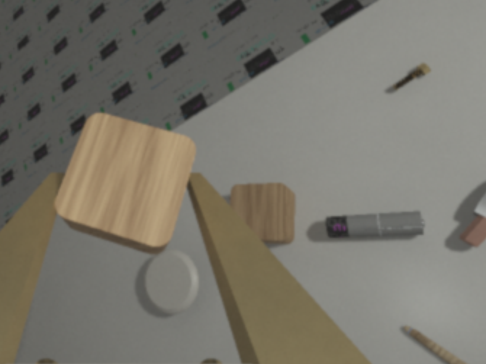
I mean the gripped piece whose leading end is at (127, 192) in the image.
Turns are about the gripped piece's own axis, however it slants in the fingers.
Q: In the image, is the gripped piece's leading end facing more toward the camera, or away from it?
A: Away

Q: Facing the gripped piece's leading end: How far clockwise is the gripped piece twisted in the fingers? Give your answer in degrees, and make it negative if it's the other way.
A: -18
